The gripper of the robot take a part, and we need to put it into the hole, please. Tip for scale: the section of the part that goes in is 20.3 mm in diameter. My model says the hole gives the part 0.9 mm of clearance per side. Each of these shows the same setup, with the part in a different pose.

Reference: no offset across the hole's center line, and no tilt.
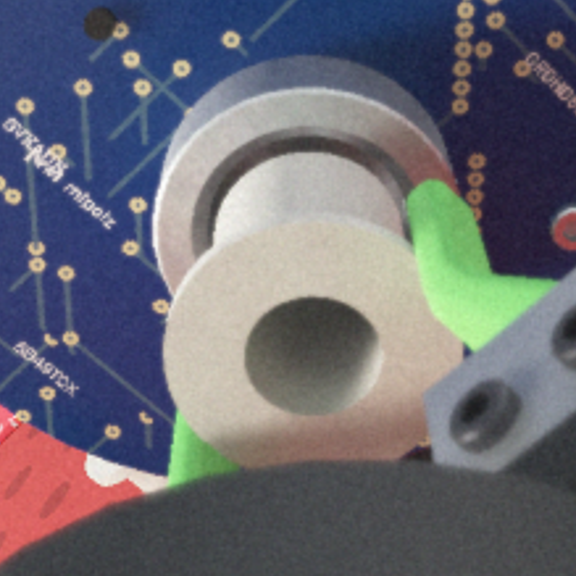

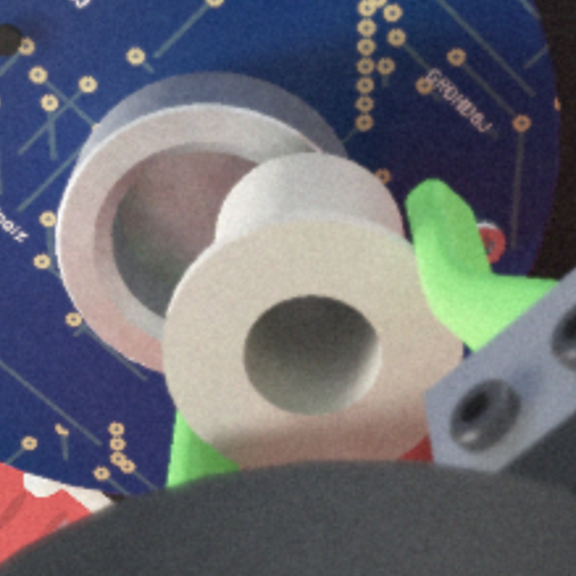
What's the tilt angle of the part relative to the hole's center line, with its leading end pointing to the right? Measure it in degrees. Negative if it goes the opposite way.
0
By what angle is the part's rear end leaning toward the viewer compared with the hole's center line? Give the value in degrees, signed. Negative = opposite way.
0

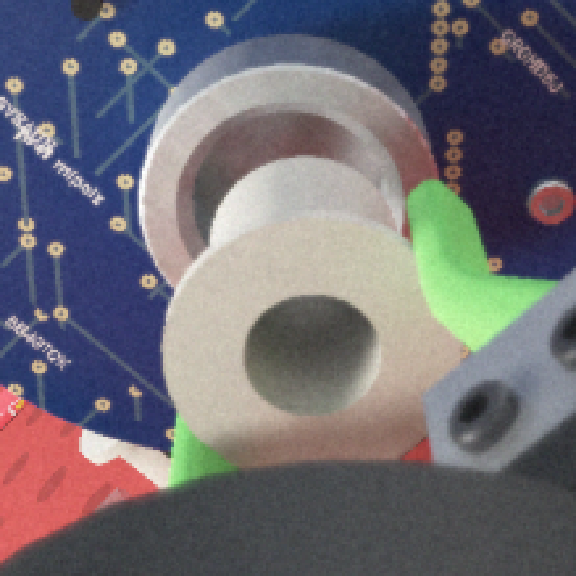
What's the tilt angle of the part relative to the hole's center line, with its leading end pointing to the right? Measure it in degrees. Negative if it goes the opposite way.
-1
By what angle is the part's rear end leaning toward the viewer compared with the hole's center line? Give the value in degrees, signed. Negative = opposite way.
+2

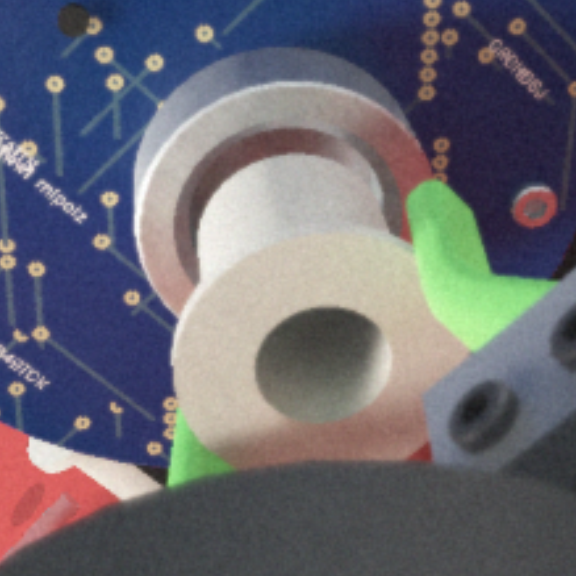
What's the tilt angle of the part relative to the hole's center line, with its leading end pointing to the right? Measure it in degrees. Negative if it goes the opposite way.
0
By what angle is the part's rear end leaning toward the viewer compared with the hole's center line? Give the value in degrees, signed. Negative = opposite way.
0

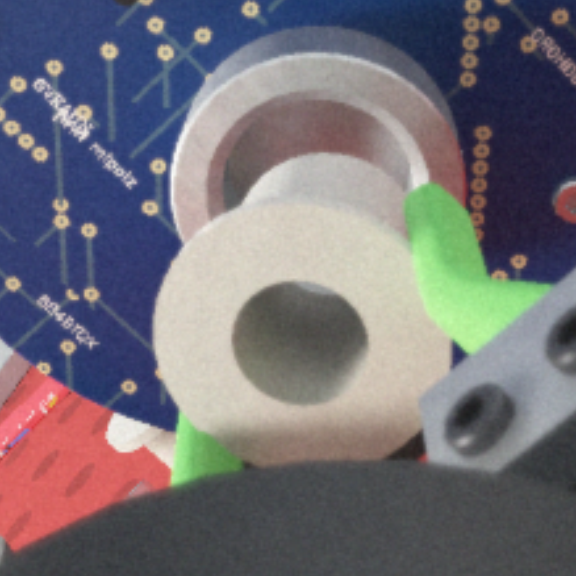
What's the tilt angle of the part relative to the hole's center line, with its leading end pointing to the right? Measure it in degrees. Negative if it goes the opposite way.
+5
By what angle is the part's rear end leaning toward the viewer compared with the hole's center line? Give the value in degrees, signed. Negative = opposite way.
+2

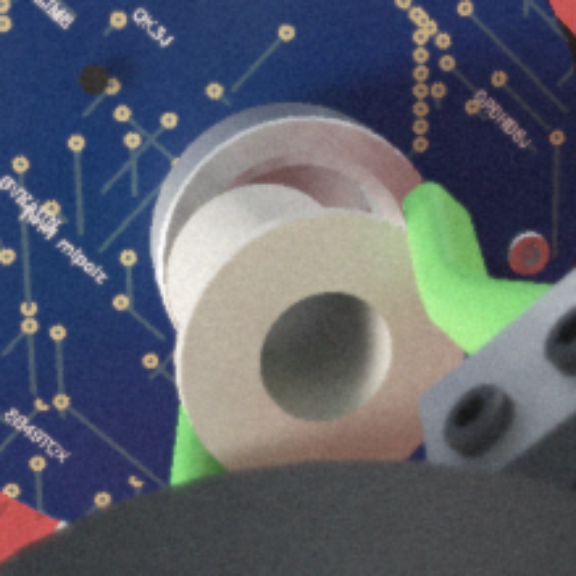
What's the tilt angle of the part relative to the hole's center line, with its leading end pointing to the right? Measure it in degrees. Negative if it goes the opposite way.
-6
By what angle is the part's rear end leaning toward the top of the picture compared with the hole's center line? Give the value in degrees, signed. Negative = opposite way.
-3
